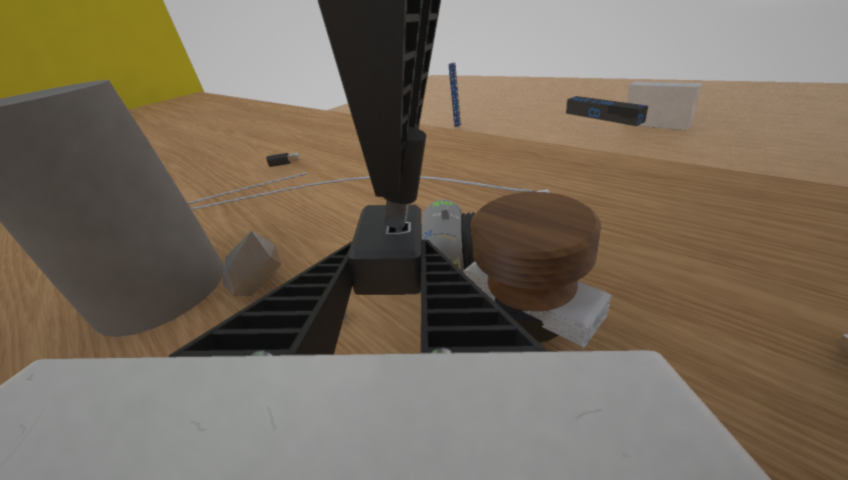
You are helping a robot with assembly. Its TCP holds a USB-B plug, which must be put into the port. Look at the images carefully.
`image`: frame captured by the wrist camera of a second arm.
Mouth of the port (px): (398, 227)
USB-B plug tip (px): (395, 221)
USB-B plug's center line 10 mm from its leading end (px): (398, 200)
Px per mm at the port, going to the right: 2.6
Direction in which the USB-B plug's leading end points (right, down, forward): [-0.14, 0.75, 0.65]
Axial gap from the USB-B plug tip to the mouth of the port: 1 mm
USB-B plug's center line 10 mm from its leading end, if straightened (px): (394, 198)
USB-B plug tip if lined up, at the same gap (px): (398, 223)
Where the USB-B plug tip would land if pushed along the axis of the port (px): (396, 225)
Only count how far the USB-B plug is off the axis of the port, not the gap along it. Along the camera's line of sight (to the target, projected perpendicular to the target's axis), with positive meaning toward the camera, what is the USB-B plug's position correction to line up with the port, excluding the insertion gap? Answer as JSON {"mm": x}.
{"mm": 2}
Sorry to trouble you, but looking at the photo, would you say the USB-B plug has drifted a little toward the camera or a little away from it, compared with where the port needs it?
away
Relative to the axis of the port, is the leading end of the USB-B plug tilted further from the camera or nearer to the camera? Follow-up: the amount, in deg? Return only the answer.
9° further
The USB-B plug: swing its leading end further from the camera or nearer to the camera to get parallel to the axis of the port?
Nearer
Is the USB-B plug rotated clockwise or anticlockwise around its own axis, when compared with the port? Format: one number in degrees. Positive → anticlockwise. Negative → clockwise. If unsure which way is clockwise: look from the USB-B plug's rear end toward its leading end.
-10
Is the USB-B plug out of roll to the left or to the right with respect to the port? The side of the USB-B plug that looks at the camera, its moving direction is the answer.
Left
